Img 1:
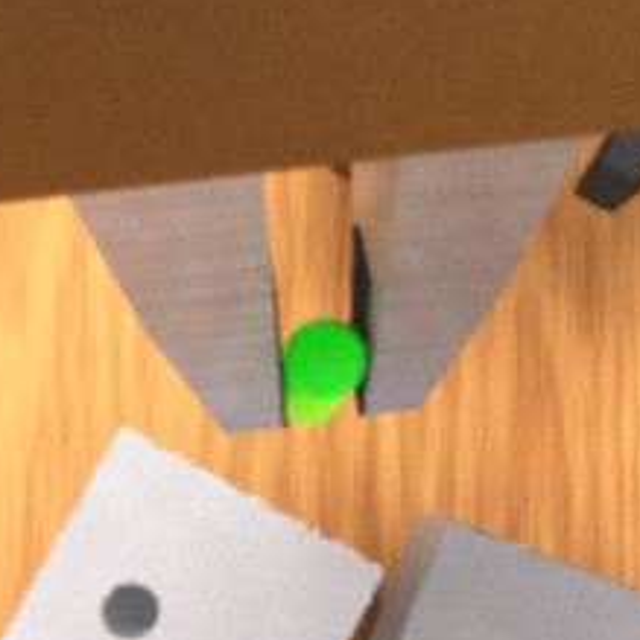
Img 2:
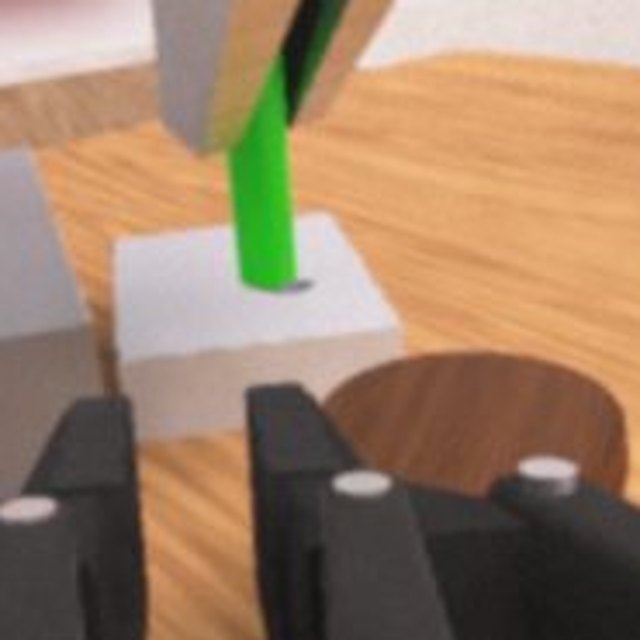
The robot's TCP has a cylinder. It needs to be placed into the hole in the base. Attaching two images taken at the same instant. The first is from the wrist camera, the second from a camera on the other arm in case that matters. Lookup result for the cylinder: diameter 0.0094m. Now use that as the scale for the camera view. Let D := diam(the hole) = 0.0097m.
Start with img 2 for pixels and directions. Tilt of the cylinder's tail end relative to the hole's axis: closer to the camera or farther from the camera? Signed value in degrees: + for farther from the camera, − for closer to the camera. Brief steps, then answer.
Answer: Tip at [268, 280]
20 mm back along its center line: [257, 156]
If it were straight, that would be at [257, 156]
The difference has a component of 0.0 px farther from the camera
At about 1.67 px/mm, that's 0.0 / 1.67 = 0.0 mm
Its tail end leans asin(0.0 / 20) = 0° that way
=> 0
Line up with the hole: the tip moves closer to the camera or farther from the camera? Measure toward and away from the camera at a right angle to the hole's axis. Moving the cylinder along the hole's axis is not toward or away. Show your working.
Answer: Tip at [268, 280], hole at [288, 284]
Gap along the axis ≈ 18.7 mm
Pushed straight in, it lands at [278, 385]
Its miss has a component of 98.5 px closer to the camera
Scale that way ≈ 2.11 px/mm
Offset = 98.5 / 2.11 = 46.7 mm
=> Farther
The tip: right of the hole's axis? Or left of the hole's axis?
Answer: Left
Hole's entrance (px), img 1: [130, 612]
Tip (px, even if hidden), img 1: [307, 395]
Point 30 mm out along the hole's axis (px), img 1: [102, 637]
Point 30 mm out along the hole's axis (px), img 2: [277, 138]
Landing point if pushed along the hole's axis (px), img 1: [303, 405]
